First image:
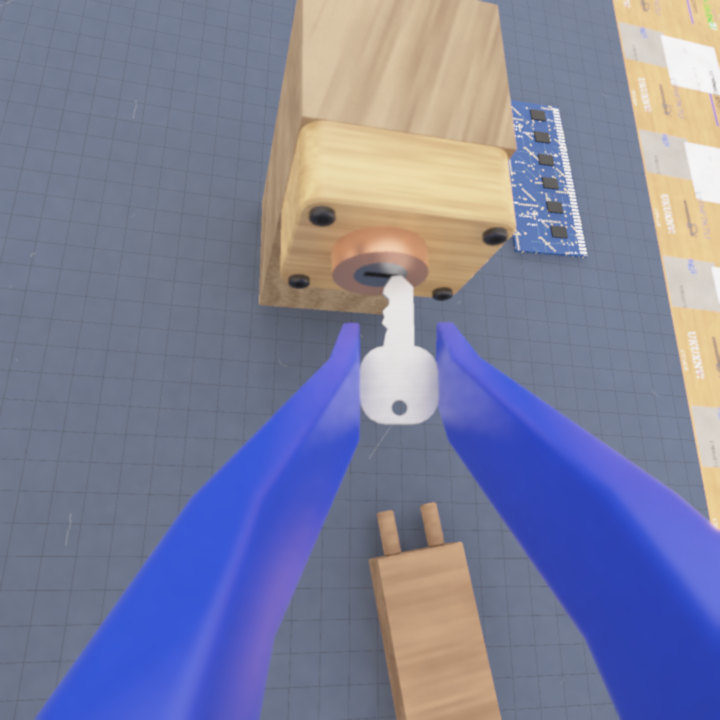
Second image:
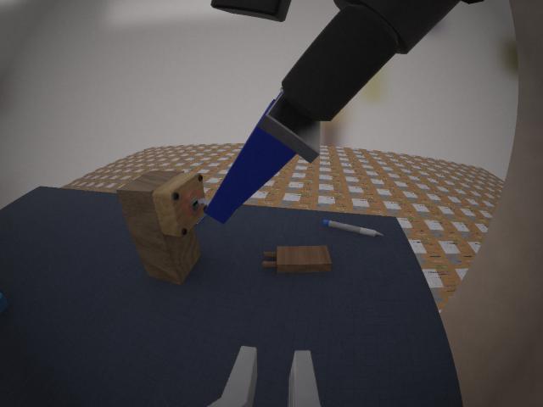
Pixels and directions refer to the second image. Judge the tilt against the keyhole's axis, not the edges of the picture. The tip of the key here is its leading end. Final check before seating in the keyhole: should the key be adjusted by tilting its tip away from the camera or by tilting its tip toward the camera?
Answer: It should be adjusted by tilting its tip 5° away from the camera.
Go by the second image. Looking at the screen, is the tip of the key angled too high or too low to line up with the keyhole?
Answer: Too high
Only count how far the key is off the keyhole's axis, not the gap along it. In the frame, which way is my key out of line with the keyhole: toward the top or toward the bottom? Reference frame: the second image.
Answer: top
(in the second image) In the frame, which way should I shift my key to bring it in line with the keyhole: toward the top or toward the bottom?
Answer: bottom
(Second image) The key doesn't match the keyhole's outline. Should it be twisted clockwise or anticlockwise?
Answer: clockwise
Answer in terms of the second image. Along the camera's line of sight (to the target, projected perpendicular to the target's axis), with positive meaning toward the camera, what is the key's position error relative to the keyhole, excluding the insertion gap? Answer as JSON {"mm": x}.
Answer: {"mm": -4}
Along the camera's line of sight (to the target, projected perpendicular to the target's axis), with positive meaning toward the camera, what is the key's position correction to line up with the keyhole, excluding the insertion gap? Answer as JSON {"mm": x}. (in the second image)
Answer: {"mm": 4}
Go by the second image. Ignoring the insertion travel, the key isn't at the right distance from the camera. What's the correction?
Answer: Bring it closer to the camera.
